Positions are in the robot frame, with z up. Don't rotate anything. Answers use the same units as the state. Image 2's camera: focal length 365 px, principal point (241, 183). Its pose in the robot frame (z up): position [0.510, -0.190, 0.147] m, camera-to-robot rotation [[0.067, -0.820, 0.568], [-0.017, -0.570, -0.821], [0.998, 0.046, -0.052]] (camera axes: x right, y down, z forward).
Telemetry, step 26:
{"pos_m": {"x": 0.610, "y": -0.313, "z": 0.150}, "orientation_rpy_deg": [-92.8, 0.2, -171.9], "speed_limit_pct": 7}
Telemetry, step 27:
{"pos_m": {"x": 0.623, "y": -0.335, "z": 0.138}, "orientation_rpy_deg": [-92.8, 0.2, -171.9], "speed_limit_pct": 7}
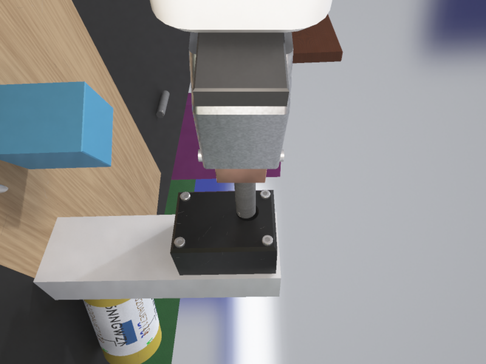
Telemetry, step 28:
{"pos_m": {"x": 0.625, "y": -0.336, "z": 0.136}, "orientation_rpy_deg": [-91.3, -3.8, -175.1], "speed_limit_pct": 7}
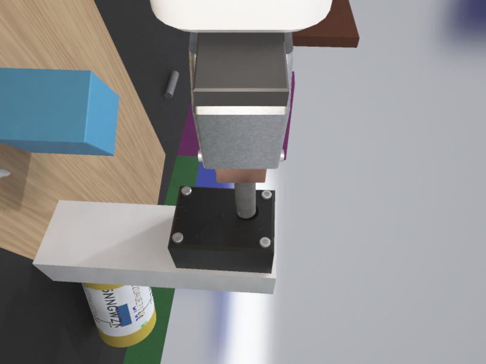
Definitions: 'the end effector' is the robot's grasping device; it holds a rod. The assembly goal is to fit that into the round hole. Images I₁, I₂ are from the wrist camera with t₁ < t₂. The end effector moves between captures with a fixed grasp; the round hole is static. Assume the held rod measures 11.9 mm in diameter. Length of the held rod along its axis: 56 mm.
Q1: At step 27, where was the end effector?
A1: {"x": 0.623, "y": -0.335, "z": 0.138}

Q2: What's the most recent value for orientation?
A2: [-91.3, -3.8, -175.1]
